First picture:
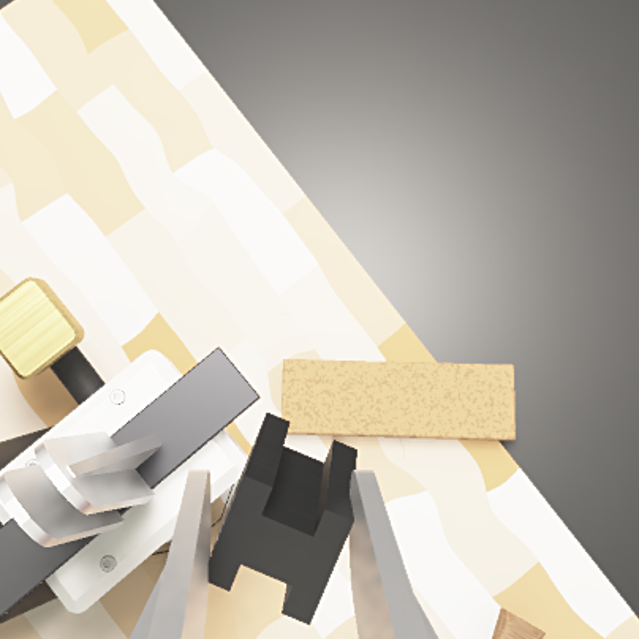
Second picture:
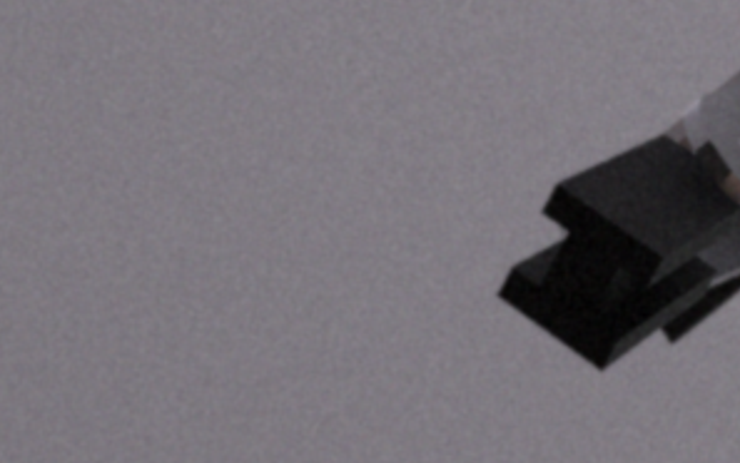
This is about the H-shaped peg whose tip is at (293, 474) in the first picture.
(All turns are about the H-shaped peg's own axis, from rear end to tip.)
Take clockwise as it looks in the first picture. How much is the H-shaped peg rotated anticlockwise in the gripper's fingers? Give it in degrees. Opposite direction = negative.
-21
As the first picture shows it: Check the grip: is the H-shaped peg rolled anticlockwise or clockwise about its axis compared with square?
Clockwise
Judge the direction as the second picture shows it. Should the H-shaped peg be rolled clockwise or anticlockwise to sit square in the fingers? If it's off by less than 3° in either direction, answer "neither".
Clockwise
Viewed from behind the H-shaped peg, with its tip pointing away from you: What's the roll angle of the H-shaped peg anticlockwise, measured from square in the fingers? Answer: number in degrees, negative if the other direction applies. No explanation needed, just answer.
-21
